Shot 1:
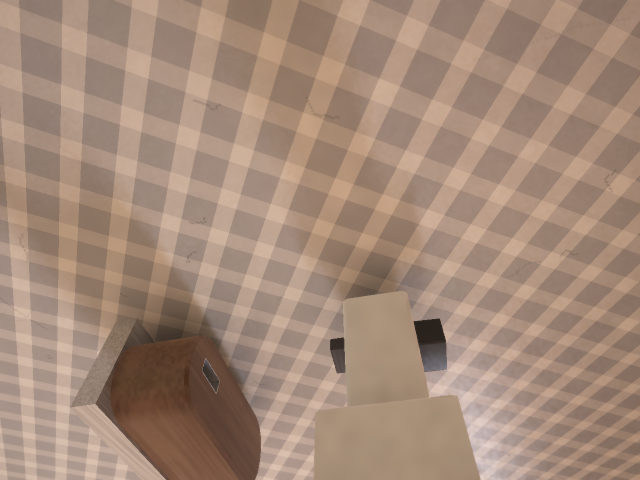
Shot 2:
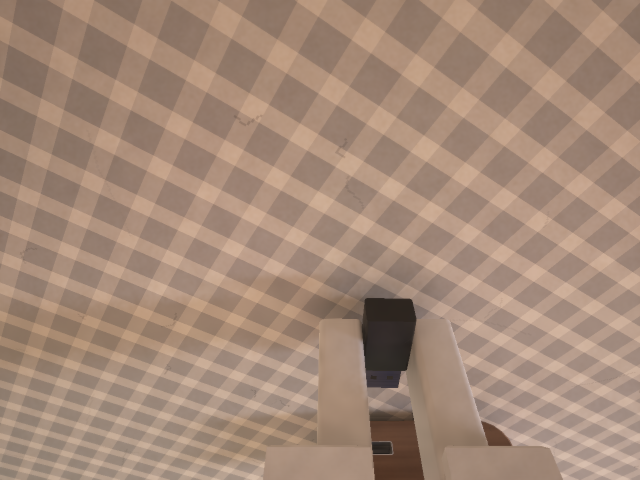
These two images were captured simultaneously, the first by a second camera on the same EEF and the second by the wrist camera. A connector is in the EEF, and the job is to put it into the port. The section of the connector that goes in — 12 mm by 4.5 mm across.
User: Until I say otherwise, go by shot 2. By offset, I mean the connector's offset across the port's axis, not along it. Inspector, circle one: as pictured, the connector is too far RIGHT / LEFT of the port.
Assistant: Left
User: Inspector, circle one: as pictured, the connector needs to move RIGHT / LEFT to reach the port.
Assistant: Right
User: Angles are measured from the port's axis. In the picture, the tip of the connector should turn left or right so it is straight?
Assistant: right
